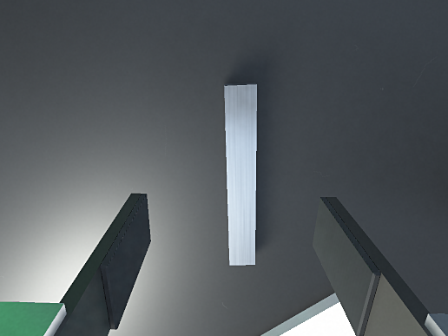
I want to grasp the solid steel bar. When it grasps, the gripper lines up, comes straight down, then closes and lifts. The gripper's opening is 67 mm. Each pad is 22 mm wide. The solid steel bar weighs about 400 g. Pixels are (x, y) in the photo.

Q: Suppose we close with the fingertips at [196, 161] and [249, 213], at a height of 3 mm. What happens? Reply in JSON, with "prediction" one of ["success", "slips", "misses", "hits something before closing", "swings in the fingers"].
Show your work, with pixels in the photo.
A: Way in: a finger hits the solid steel bar at [255, 217].
Answer: {"prediction": "hits something before closing"}
